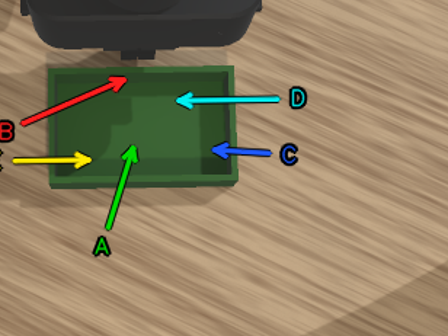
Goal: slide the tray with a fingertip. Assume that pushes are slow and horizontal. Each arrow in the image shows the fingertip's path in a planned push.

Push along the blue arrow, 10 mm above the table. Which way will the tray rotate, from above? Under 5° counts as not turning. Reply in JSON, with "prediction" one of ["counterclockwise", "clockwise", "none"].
{"prediction": "none"}
